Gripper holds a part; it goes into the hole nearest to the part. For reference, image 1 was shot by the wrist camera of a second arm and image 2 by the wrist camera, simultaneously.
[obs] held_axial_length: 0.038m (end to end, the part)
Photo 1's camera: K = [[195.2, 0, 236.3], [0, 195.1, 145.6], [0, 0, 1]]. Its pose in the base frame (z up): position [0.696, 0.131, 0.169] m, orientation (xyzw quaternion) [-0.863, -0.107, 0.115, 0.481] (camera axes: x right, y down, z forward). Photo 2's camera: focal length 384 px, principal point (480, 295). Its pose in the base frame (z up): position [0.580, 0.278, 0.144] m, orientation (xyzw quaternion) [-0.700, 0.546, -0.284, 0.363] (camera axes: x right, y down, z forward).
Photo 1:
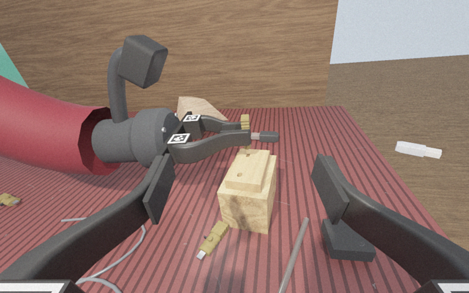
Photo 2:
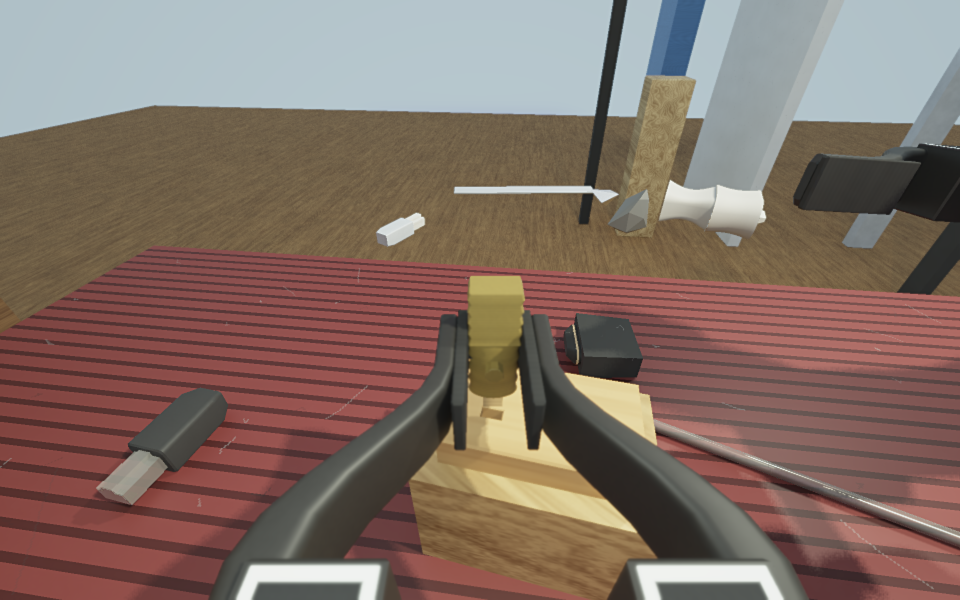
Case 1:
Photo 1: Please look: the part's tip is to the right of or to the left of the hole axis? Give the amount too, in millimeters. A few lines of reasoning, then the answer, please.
Lower end at (247, 151), hole at (248, 155)
Gap along the axis ≈ 4.2 mm
Pushed straight in, it lands at (248, 155)
Its miss has a component of 0.0 px left
Scale that way ≈ 0.97 px/mm
Offset = 0.0 / 0.97 = 0.0 mm
=> 0.0 mm
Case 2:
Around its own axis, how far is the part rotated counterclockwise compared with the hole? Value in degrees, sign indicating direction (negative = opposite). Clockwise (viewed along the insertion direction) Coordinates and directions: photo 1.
13
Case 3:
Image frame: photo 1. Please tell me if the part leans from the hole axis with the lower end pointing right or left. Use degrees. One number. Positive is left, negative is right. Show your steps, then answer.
Lower end at (247, 151)
30 mm back along its center line: (245, 125)
If it were straight, that would be at (245, 125)
The difference has a component of 0.1 px left
At about 1.07 px/mm, that's 0.1 / 1.07 = 0.1 mm
Its upper end leans asin(0.1 / 30) = 0° that way
=> 0
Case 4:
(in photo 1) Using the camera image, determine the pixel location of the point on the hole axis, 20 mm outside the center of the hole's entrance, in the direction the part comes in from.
(246, 138)
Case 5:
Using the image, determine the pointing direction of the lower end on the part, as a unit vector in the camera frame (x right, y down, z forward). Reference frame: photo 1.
[0.10, 0.85, 0.51]
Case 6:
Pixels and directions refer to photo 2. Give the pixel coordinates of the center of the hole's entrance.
(491, 413)
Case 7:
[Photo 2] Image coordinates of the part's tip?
(492, 403)
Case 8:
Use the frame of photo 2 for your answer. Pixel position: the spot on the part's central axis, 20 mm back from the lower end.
(494, 348)
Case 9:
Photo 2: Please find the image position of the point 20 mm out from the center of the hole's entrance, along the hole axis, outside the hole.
(492, 361)
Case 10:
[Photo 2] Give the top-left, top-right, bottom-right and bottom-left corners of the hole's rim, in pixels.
(482, 406), (503, 410), (501, 419), (479, 415)
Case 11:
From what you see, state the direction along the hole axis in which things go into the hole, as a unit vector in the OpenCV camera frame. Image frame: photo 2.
[0.00, 0.82, 0.57]
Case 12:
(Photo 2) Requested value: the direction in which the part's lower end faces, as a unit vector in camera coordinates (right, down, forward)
[0.00, 0.82, 0.58]
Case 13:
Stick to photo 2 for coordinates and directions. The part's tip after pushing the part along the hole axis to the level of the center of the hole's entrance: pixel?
(492, 413)
